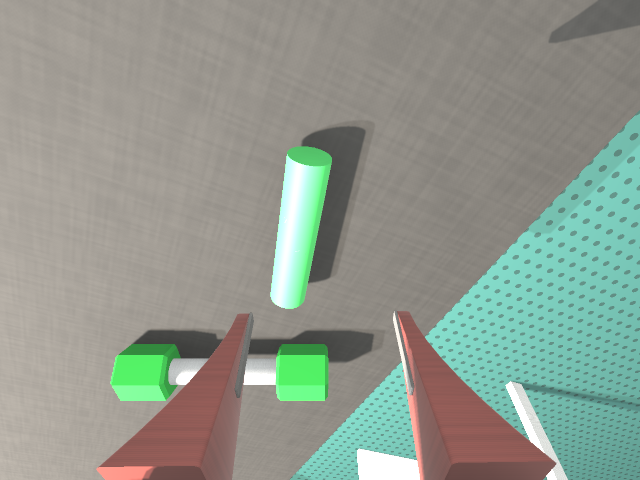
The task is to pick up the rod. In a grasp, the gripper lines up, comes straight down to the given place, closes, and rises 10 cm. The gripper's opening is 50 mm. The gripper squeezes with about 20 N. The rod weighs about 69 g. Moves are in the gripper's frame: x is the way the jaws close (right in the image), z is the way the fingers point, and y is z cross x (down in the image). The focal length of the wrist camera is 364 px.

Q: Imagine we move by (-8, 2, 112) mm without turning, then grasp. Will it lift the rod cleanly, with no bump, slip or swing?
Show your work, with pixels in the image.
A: Open fingertips: (267, 177) and (349, 176)
Their height above the table: 26 mm
Way in: clear.
The fingers overlap it by 3 mm from their tips.
They meet a corner or a slope.
That's too steep for friction to hold.
Answer: No.

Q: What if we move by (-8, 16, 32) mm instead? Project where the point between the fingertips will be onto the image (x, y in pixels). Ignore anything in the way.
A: (304, 285)

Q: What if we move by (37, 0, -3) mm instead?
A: (428, 319)

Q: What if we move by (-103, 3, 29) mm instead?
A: (81, 272)
